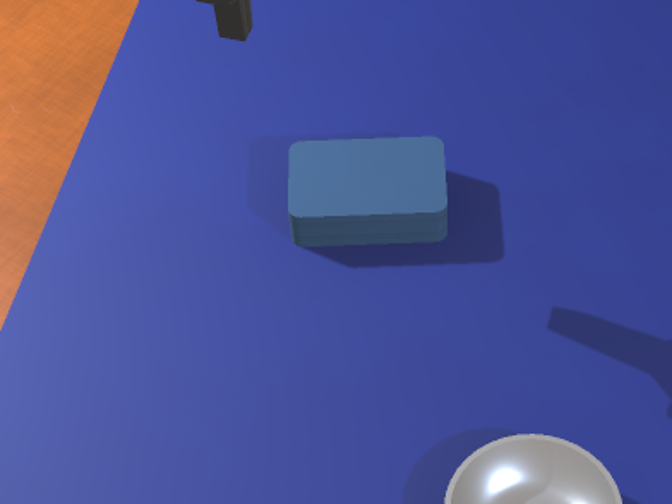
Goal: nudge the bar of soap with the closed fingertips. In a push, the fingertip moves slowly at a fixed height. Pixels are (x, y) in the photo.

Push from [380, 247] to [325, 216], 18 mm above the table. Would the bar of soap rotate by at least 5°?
Yes

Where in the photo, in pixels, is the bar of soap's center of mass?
[367, 191]
